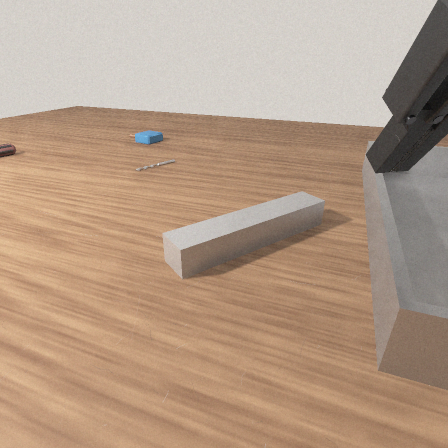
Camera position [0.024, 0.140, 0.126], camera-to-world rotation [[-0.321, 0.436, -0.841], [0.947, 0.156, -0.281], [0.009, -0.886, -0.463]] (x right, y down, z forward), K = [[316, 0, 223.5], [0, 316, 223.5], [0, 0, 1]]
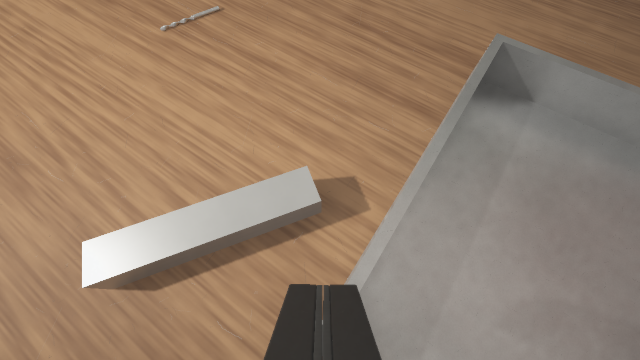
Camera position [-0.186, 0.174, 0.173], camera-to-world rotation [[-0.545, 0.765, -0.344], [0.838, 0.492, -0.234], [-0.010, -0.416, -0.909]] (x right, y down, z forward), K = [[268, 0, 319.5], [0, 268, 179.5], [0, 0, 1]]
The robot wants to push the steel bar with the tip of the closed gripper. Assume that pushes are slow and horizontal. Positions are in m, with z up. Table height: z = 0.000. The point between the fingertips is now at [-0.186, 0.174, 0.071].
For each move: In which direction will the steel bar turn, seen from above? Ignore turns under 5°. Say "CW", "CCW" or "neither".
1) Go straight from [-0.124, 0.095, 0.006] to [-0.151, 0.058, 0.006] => CW
